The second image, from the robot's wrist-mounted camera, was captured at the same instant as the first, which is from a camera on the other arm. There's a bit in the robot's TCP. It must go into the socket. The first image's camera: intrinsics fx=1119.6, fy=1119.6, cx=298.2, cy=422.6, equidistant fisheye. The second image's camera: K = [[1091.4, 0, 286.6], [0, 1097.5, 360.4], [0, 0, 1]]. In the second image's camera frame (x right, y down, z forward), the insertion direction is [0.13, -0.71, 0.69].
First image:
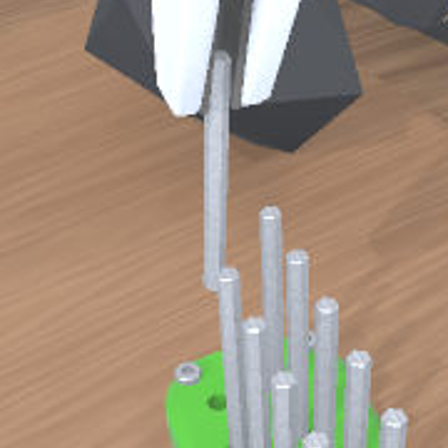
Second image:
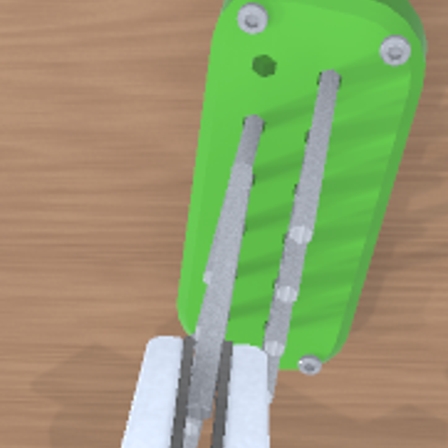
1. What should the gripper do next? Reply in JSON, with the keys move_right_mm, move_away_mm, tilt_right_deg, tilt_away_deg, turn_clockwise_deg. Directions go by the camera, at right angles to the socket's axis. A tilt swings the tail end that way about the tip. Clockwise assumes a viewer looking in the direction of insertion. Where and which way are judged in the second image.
{"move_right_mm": -0.8, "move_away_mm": -0.2, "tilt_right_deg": -3, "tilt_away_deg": -4, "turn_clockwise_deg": 7}
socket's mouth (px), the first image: (218, 402)
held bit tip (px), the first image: (214, 285)
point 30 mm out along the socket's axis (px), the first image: (206, 257)
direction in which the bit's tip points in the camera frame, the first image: [-0.06, 0.62, 0.78]
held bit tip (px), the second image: (242, 170)
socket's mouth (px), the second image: (264, 66)
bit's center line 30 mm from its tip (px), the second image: (210, 349)
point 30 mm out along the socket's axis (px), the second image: (230, 192)
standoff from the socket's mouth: 24.8 mm
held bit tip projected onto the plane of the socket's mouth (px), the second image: (269, 68)
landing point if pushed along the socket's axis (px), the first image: (223, 401)
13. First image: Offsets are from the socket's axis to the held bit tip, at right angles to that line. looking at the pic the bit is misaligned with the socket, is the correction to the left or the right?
to the left
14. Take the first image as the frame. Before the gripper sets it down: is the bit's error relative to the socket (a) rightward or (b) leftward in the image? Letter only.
a
